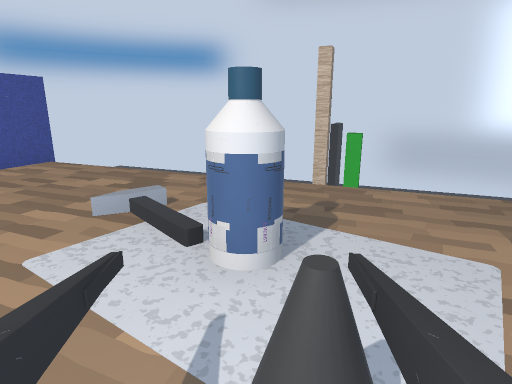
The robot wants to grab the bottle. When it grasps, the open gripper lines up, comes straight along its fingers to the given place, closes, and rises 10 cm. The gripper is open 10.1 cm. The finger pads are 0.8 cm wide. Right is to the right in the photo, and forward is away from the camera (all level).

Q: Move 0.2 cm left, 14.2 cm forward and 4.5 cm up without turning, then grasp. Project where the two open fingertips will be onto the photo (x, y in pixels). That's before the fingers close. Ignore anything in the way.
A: (182, 133) and (303, 133)

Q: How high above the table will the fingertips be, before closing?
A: 11.1 cm

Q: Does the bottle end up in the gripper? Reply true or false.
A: true

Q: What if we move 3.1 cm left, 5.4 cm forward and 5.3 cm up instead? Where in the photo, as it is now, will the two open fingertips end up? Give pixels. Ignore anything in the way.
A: (97, 129) and (274, 130)

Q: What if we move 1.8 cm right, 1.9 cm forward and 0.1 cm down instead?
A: (174, 244) and (374, 245)
